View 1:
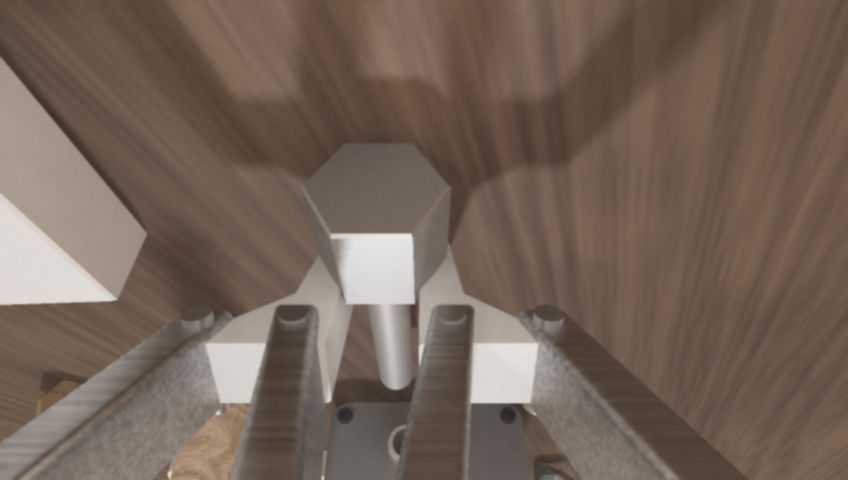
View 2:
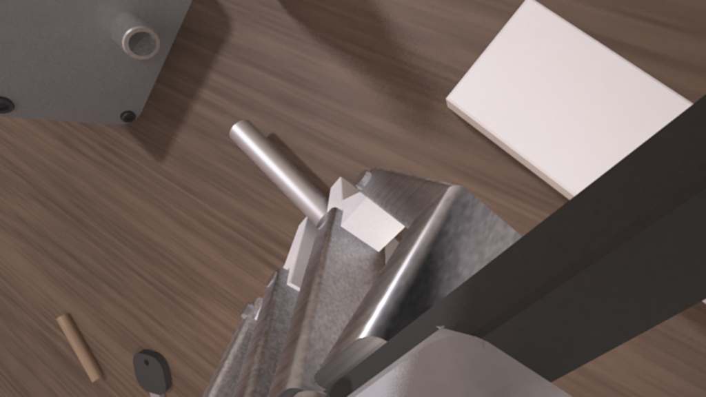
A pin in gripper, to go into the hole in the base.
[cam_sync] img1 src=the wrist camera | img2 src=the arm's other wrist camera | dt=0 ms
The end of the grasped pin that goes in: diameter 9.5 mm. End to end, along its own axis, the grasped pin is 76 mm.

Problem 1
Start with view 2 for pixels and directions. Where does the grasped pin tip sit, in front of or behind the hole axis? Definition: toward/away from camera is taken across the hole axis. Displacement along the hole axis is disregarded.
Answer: behind

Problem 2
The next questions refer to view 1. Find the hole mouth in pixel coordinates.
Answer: [405, 442]

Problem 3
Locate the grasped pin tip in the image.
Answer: [396, 373]

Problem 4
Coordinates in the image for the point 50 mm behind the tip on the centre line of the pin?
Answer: [385, 275]

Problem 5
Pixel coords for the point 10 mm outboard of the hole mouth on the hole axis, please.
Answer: [404, 434]

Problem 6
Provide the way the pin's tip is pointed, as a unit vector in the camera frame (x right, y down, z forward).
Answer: [0.00, 0.62, 0.78]

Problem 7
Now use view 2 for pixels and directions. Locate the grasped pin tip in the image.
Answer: [240, 129]

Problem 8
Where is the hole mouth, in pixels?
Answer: [142, 44]

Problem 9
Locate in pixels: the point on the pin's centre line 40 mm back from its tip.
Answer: [314, 205]

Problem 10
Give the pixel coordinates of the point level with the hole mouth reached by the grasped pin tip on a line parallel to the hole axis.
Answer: [158, 46]

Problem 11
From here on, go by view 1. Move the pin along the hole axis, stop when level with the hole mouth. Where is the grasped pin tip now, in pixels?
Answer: [403, 426]
